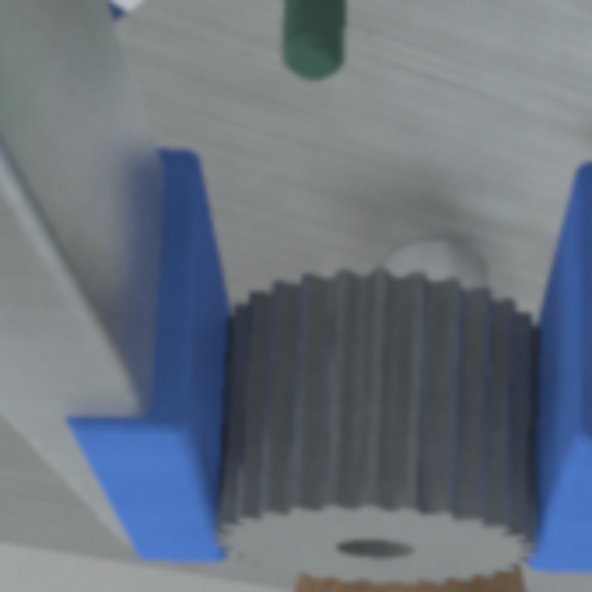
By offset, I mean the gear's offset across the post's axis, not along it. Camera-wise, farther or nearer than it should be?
Farther
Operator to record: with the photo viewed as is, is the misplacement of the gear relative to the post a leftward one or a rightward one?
Rightward
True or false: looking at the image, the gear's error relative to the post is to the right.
True
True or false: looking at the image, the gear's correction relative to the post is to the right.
False
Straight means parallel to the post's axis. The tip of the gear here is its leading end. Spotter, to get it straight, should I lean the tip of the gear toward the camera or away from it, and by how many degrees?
Away from the camera, 8.5°
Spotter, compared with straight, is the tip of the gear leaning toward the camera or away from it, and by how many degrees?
Toward the camera, 8.5°
